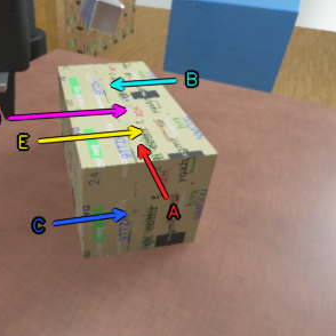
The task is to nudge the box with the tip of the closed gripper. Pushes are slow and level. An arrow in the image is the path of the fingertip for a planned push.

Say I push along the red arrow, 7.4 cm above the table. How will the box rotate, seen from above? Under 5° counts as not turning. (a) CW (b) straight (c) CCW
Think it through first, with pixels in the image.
The push goes from (166, 197) to (140, 146).
In the image, it goes mostly up.
The center of mass is at (118, 144). Projected to the push's height, it's at (120, 107).
The push's line passes through the center of mass.
Pushing up, through the center of mass, slides it with almost no turn.
Answer: b
